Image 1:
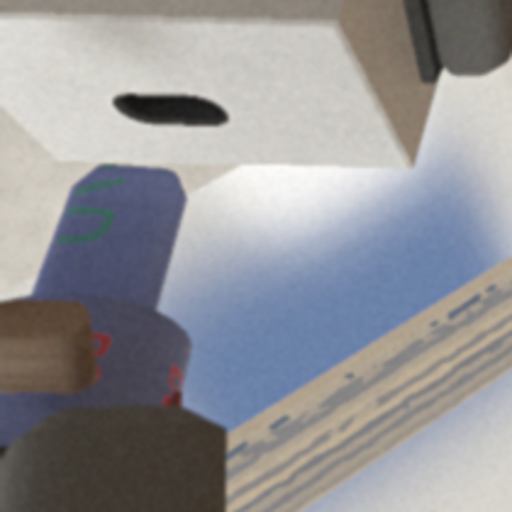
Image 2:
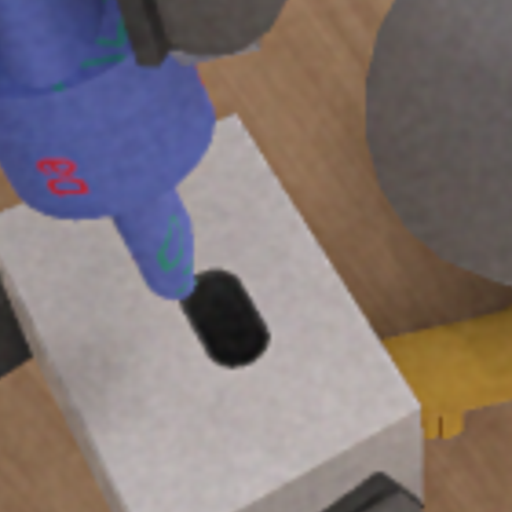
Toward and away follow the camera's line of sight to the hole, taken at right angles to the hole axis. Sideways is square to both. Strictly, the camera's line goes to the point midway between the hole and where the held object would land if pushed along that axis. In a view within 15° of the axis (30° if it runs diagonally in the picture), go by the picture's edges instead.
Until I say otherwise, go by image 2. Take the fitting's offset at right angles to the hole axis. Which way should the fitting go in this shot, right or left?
It should go right.

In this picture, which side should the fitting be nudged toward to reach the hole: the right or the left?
It should be nudged toward the right.

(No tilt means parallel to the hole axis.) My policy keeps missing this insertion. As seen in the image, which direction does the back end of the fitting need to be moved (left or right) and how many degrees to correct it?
Right, 8 degrees

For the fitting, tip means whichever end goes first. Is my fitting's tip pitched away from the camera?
No.

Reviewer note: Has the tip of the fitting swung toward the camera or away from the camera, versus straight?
The tip has swung 10° toward the camera.

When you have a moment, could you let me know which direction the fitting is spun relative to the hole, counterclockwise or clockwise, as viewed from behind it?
Clockwise

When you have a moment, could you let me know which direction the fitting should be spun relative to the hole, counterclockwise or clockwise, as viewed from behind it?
Counterclockwise

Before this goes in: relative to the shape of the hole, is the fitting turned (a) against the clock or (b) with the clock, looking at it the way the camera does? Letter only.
b
